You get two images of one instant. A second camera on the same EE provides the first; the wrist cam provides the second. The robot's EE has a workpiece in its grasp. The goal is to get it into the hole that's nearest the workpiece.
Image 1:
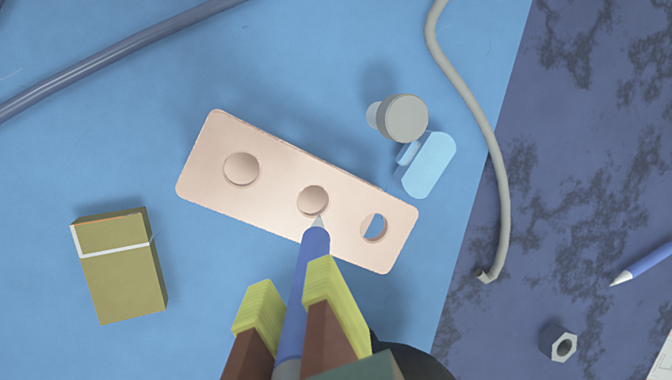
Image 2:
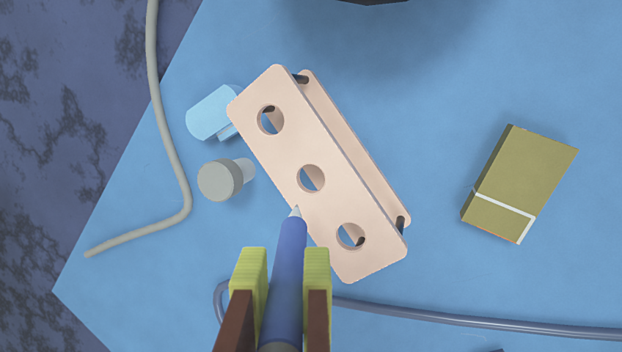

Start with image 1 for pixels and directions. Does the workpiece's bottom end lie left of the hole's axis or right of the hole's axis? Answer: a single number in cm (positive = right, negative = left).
-0.50
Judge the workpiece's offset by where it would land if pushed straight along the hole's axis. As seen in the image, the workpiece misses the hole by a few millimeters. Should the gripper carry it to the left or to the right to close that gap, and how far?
To the right, 5.0 mm
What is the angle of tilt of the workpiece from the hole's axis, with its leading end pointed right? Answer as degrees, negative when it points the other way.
18
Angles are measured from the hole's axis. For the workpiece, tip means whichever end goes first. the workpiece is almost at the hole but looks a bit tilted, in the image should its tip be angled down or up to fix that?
its tip should be angled down.
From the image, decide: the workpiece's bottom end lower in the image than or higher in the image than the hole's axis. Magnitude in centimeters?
0.21 cm higher
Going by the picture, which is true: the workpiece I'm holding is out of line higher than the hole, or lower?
higher
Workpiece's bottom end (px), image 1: [319, 215]
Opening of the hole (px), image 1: [314, 201]
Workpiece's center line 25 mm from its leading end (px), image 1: [315, 245]
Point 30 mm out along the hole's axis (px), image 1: [333, 221]
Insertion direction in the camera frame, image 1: [-0.31, -0.23, 0.92]
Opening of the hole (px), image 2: [309, 179]
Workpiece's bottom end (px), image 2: [296, 205]
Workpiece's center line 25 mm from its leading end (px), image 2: [293, 233]
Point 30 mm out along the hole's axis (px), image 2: [286, 196]
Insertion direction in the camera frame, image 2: [0.31, -0.23, 0.92]
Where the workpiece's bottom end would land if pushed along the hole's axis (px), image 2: [316, 187]
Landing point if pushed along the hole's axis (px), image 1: [303, 197]
